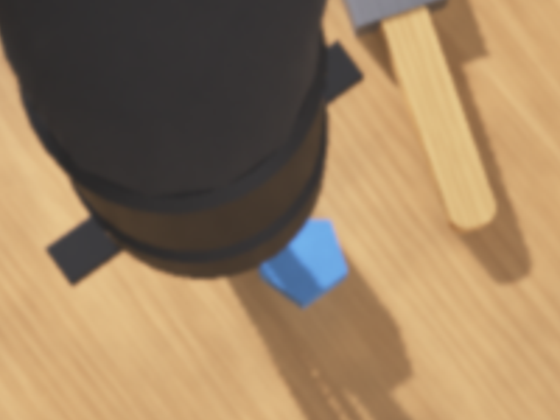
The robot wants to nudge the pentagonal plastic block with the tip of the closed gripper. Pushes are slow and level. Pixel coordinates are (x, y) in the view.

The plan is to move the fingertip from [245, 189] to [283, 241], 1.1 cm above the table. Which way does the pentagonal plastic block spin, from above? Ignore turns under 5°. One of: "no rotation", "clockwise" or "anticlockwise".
no rotation
